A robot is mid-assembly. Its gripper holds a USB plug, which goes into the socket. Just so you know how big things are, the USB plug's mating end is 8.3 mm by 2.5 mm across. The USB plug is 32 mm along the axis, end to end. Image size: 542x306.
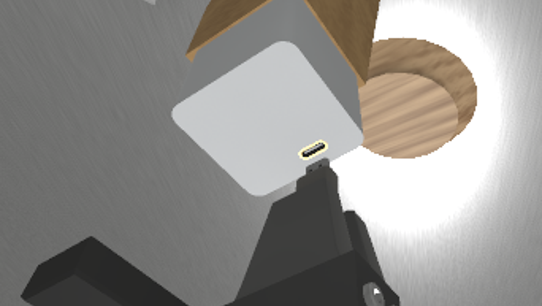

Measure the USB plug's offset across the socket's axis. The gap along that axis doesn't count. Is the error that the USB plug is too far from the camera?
Yes
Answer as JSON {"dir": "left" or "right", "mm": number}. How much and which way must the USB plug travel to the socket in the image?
{"dir": "left", "mm": 1}
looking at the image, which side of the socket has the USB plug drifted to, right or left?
right
